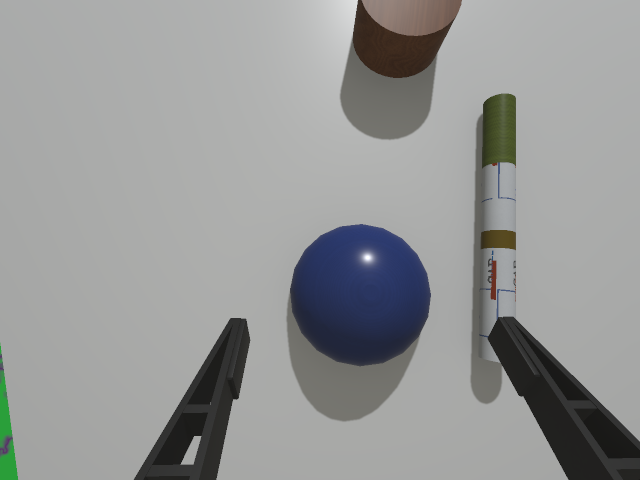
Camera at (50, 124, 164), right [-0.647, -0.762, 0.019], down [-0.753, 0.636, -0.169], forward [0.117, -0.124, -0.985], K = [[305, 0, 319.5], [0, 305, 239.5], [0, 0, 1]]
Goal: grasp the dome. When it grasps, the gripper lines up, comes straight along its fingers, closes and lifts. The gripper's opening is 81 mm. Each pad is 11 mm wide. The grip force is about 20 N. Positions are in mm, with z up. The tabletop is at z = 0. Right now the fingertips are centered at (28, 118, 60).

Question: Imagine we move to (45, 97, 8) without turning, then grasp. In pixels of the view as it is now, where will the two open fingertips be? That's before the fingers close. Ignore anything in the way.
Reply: (280, 264) and (438, 264)

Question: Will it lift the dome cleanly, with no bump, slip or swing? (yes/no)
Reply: yes
